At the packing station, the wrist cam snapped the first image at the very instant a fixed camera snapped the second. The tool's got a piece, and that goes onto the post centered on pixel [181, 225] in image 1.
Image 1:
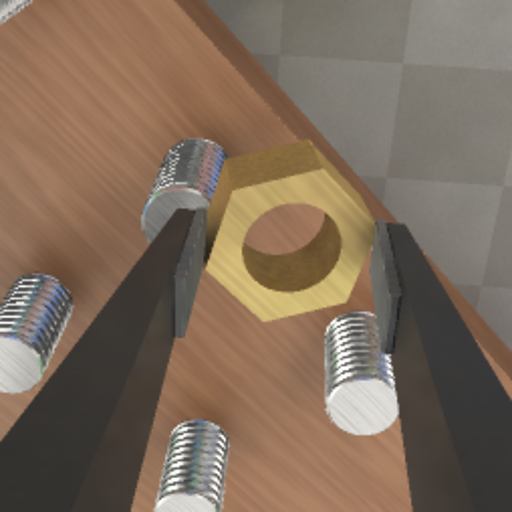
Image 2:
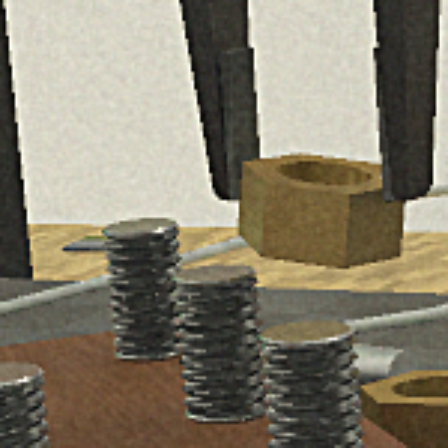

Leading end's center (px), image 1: (279,213)
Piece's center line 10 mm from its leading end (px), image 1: (288,239)
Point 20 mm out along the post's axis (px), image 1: (165,278)
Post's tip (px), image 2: (214,272)
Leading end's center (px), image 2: (317,246)
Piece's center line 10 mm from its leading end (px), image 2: (322,192)
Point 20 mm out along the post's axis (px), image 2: (203,164)
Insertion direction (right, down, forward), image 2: [0.11, 0.99, 0.11]
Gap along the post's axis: 0.004 m
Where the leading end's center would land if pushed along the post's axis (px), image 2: (319,268)
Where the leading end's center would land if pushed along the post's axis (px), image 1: (280,204)

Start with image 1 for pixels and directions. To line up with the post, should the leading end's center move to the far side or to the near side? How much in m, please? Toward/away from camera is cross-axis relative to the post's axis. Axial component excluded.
Far side, 0.008 m

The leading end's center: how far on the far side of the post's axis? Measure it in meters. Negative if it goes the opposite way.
-0.008

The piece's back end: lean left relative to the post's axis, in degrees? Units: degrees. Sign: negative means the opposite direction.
-10

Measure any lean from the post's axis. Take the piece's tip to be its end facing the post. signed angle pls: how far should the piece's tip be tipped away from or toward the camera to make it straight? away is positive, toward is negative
-2°

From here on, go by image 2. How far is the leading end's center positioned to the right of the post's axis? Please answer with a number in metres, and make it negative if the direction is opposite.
0.019

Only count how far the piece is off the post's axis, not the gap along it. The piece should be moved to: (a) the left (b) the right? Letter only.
a

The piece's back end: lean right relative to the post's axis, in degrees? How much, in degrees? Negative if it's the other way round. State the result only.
9

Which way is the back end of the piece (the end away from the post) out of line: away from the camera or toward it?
Toward it
